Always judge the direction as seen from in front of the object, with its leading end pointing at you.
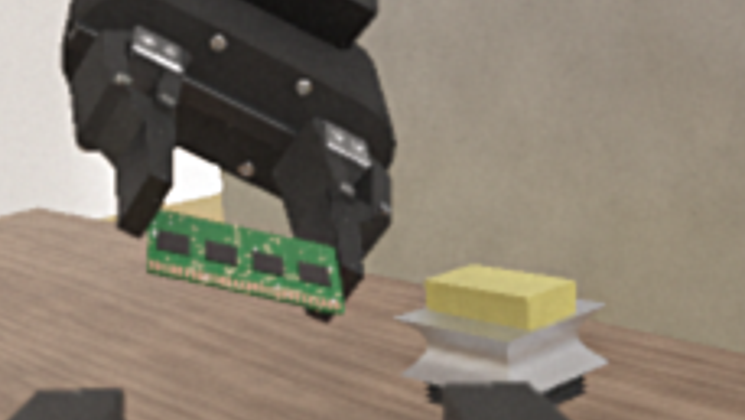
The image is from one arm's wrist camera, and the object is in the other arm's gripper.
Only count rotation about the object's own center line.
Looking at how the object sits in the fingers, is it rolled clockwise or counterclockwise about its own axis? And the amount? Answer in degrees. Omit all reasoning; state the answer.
Counterclockwise, 14°
